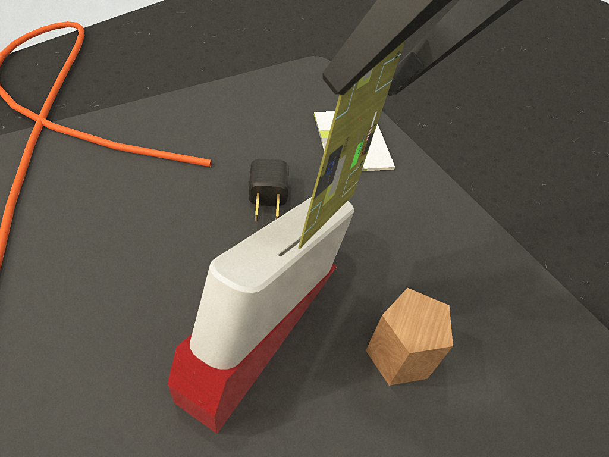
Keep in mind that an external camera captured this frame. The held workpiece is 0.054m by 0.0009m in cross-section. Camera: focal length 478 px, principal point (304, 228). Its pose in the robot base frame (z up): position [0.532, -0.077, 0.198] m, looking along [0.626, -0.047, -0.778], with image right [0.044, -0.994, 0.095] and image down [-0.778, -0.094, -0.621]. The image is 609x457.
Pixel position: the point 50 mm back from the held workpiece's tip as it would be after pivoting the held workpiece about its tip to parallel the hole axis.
(368, 116)
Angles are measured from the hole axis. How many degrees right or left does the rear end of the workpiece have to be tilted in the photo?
3° right.
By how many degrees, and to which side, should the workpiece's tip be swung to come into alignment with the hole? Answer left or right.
3 degrees, left
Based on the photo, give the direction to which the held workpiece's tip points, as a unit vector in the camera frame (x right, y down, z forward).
[-0.21, 0.76, 0.62]
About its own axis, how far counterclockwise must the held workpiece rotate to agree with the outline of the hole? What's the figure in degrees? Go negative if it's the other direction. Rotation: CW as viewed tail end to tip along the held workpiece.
0
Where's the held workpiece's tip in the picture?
(328, 219)
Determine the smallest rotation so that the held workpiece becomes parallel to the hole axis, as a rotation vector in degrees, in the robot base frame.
[6, 9, 0]
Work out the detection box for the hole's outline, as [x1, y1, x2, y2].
[279, 215, 331, 255]
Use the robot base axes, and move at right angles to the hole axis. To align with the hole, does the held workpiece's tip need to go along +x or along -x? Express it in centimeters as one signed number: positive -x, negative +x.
-0.32
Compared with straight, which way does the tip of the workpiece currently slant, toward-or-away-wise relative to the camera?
Away from the camera
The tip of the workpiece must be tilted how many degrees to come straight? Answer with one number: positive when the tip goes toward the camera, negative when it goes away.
+10°
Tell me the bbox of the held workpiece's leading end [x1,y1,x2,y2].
[299, 195, 352, 247]
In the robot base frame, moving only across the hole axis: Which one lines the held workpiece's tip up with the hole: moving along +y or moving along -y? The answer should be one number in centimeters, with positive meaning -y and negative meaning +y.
-0.60
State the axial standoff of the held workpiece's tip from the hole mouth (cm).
1.18 cm
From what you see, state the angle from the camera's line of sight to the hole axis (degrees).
61°
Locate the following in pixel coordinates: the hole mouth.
(307, 233)
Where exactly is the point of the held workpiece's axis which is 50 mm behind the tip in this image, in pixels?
(358, 120)
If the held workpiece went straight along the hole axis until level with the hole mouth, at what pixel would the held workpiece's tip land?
(320, 240)
